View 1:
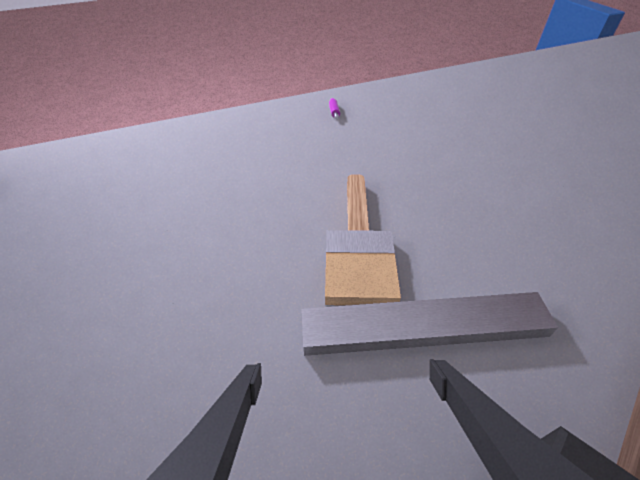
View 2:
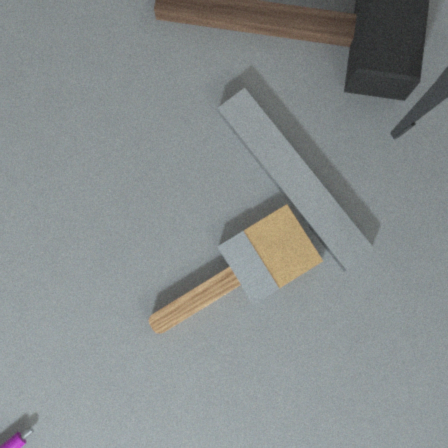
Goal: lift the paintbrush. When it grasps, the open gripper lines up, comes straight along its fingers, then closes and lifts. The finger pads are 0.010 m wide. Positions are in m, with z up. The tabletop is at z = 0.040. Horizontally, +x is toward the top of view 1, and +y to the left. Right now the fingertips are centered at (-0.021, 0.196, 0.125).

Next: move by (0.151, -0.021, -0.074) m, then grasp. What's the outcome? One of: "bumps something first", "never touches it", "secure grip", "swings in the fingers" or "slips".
secure grip

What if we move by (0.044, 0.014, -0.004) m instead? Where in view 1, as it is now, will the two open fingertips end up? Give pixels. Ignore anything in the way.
(245, 298) and (385, 294)

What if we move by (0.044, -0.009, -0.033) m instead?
(292, 324) and (418, 321)

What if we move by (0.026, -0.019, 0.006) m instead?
(304, 316) and (459, 312)

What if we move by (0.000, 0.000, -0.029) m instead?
(269, 396) and (417, 392)

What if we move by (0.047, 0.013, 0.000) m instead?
(246, 289) and (387, 285)

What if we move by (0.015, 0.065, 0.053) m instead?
(77, 279) and (278, 274)

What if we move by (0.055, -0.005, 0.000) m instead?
(281, 276) and (418, 273)

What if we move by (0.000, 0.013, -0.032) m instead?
(246, 397) and (392, 394)
